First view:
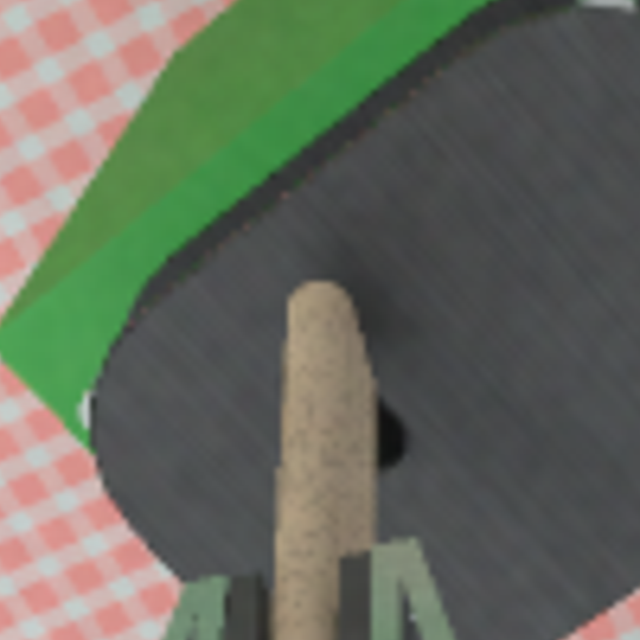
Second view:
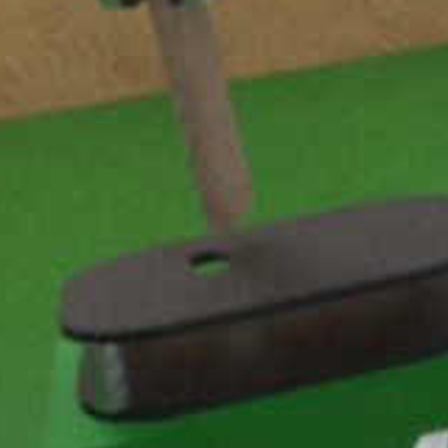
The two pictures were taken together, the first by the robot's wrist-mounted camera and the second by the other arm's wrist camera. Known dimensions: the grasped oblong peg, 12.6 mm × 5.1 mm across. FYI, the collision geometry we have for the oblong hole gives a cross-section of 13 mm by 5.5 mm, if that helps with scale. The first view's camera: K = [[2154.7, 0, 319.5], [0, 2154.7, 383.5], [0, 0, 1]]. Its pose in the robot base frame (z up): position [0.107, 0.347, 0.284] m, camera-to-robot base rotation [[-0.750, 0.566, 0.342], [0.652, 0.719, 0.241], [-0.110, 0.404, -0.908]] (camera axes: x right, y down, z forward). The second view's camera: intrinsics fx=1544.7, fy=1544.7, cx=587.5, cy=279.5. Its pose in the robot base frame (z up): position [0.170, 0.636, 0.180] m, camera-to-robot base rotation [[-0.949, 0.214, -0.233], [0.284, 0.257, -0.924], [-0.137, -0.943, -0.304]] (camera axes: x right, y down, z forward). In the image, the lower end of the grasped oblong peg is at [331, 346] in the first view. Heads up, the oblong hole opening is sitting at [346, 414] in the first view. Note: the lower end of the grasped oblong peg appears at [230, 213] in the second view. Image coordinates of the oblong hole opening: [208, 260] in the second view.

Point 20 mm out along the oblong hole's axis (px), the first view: [321, 522]
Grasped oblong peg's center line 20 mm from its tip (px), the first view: [328, 489]
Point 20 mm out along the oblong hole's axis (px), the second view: [181, 136]
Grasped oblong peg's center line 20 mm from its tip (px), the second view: [201, 97]
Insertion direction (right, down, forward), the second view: [0.14, 0.94, 0.30]
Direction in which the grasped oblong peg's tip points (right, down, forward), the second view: [0.11, 0.87, 0.47]
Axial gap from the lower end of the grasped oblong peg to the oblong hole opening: 5.2 mm
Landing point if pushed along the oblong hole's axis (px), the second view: [237, 243]
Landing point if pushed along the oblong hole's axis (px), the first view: [337, 322]
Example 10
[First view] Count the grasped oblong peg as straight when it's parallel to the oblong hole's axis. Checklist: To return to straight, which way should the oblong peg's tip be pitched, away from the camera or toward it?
The tip should be pitched 7.8° away from the camera.
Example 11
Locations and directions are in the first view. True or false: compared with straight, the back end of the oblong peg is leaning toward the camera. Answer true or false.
false
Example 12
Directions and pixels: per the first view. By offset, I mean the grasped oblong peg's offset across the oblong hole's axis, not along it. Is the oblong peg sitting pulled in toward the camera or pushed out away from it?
Pulled in toward the camera, 8.1 mm.
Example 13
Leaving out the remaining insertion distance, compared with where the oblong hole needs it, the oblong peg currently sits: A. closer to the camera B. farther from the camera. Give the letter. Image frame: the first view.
A
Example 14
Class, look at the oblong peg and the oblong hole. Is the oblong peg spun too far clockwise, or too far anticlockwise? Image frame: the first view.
clockwise
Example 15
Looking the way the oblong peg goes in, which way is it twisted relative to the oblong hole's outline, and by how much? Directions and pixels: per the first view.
Clockwise, 27.1°
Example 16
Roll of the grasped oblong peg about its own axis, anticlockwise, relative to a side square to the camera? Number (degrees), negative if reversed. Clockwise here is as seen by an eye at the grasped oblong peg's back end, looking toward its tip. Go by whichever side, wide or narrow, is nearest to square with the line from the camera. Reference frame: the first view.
15.2
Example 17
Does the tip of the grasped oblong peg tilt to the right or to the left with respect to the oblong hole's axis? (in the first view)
Left
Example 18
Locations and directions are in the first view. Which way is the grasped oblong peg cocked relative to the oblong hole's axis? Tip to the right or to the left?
Left
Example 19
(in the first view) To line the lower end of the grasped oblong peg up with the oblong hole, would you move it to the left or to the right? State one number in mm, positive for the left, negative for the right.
-2.6
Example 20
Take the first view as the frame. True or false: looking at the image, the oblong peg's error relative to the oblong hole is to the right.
False
